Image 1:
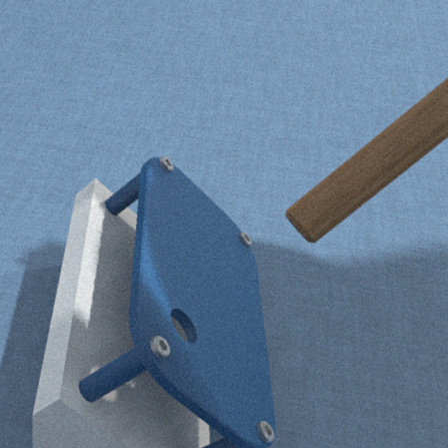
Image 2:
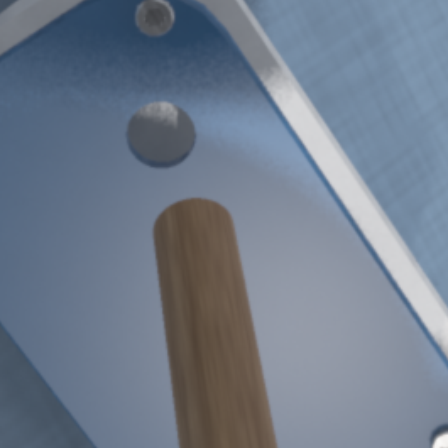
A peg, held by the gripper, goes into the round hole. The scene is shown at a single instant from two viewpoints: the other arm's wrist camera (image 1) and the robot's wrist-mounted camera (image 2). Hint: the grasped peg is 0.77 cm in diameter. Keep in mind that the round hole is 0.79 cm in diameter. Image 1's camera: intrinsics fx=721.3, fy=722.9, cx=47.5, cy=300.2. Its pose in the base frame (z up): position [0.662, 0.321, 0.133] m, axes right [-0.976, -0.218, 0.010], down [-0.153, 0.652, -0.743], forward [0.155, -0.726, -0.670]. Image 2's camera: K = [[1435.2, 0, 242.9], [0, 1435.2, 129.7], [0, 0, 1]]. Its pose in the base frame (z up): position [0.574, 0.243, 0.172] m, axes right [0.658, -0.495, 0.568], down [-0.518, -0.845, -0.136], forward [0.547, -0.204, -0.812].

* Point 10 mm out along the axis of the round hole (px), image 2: [157, 162]
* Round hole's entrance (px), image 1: [183, 325]
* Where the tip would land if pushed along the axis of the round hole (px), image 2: [197, 136]
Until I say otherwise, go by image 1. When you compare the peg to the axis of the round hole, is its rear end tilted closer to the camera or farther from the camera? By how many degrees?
19.0 degrees farther
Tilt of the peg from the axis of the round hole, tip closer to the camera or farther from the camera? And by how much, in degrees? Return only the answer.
19.0 degrees closer
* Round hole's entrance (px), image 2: [161, 135]
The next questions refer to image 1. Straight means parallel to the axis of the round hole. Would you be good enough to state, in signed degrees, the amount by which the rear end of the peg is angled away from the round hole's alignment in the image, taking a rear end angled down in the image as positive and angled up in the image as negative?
-7.1°
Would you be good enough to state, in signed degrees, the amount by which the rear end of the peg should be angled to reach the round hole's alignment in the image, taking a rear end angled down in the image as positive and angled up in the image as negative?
+7.1°
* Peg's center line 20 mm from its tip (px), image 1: [393, 151]
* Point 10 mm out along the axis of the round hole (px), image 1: [224, 301]
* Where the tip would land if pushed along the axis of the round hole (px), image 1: [172, 308]
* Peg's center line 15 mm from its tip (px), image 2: [210, 335]
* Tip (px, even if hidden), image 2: [192, 225]
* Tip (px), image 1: [297, 229]
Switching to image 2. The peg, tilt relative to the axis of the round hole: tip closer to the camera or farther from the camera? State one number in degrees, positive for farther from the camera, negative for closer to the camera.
-18.5
